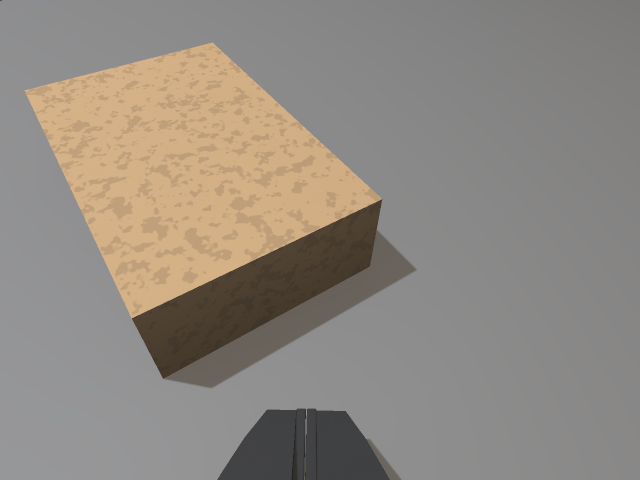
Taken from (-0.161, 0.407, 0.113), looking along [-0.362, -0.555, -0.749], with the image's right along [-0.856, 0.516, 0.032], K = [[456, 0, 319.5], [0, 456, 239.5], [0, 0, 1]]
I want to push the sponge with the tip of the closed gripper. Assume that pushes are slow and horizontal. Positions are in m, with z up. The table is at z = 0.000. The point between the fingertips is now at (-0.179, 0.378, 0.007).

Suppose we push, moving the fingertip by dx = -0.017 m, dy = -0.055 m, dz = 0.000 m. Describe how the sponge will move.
It slides, and turns counterclockwise by about 5° (seen from above).

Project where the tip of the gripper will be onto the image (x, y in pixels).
(265, 247)

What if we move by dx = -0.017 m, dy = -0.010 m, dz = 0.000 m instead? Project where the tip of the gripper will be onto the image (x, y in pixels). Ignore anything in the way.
(345, 367)

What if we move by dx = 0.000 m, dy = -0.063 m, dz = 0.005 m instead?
(198, 239)

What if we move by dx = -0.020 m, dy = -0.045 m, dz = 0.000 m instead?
(289, 264)
